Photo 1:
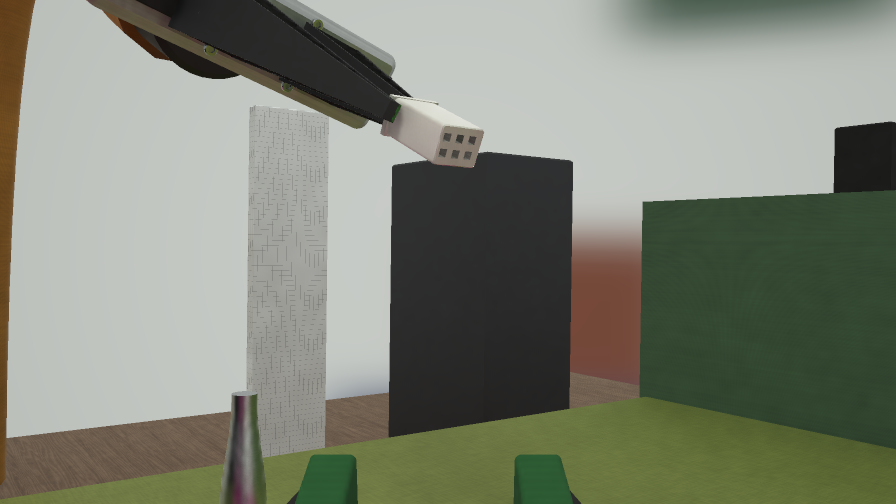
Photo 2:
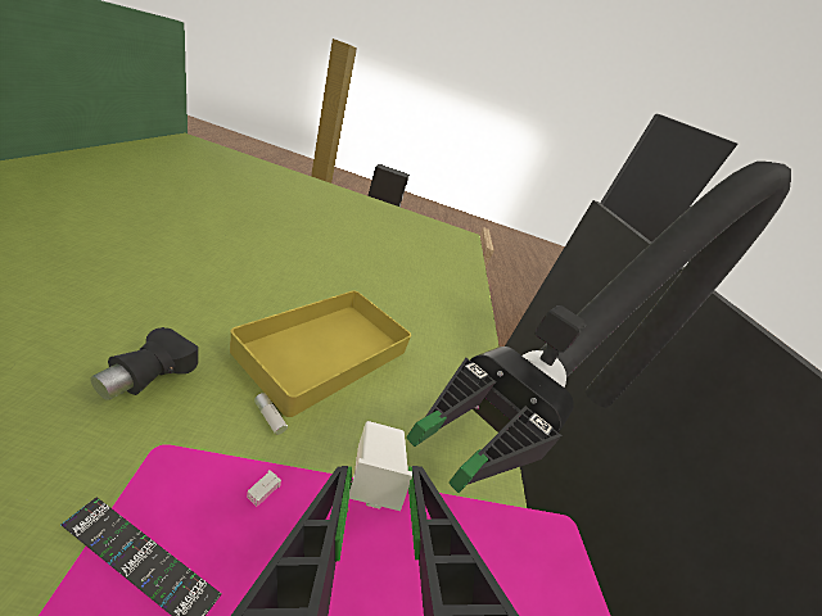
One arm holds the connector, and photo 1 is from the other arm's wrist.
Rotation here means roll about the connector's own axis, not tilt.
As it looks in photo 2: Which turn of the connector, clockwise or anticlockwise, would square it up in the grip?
Anticlockwise
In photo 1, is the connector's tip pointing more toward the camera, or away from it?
Toward
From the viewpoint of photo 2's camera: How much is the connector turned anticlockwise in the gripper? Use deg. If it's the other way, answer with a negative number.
-16
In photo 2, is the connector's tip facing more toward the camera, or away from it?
Away
